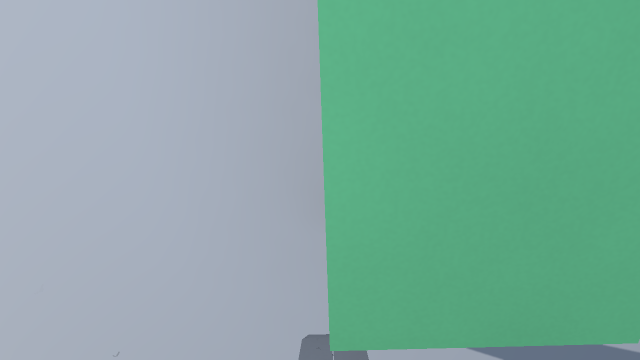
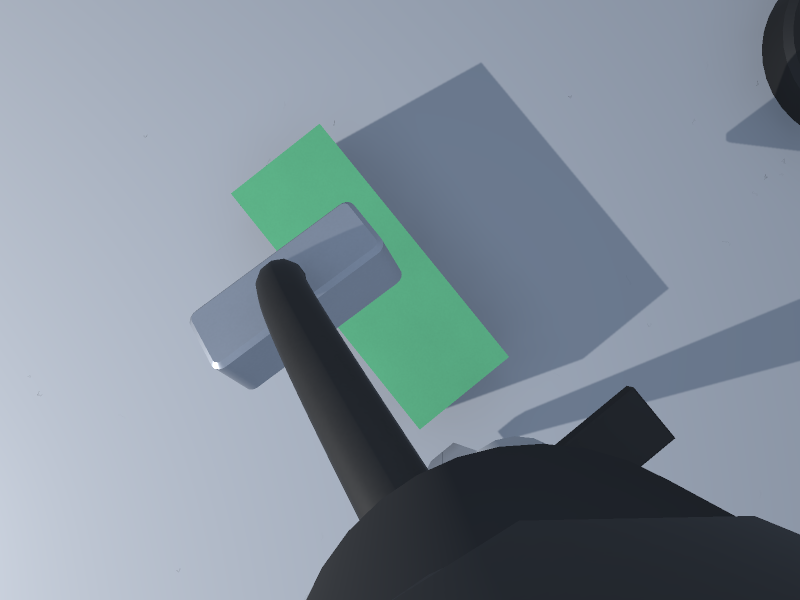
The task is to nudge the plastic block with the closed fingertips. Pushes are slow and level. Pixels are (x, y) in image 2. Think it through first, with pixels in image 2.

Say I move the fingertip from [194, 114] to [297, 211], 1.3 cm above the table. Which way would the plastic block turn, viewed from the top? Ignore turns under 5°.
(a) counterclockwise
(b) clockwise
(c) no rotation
Center of mass: [370, 278]
Looking along the push, its line passes 0.1 cm right of the center of mass.
That leaves almost no lever to turn it.
Answer: c
